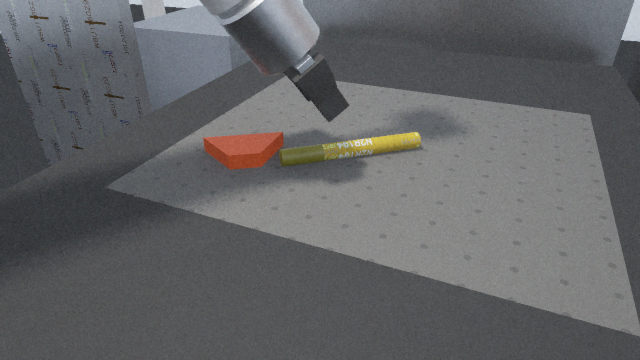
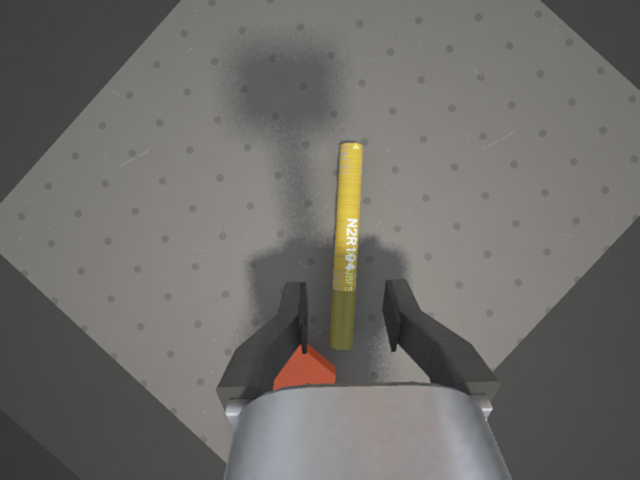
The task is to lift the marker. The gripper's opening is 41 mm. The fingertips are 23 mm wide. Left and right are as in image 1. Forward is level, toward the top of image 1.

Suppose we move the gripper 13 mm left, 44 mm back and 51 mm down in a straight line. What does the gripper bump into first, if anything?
The marker
